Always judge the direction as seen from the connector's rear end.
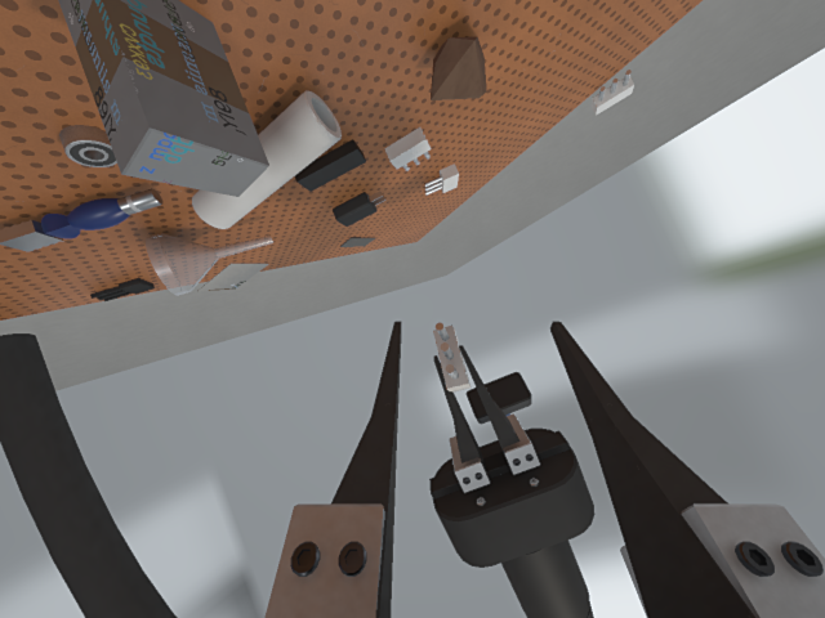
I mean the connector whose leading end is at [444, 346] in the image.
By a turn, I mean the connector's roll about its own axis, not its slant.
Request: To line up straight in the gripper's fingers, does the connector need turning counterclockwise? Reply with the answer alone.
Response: no
